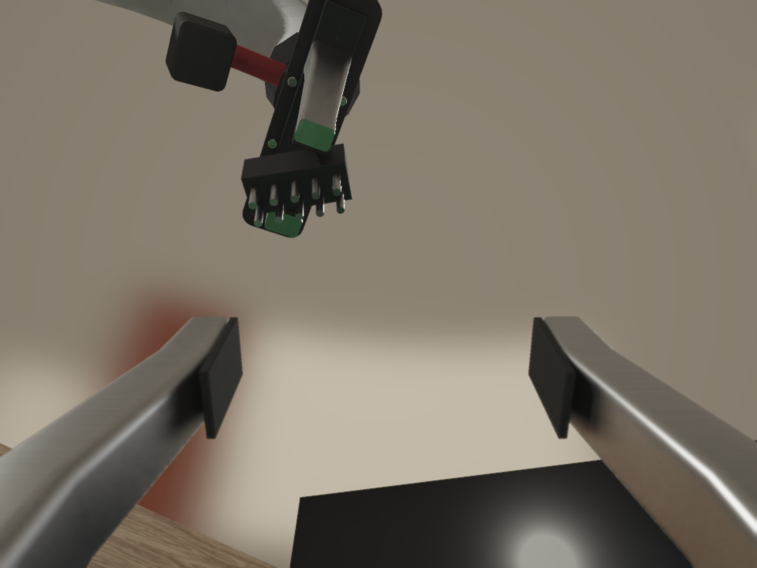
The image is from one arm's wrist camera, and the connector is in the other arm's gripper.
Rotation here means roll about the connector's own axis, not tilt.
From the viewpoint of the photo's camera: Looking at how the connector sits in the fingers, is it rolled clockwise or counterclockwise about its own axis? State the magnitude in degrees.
30 deg counterclockwise
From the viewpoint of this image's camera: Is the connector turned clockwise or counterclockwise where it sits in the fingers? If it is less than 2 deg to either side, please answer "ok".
counterclockwise
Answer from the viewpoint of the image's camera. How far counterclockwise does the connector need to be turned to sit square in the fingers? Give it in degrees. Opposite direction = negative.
-30
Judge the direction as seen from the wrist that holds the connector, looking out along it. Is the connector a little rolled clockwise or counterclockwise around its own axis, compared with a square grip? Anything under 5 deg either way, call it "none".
clockwise
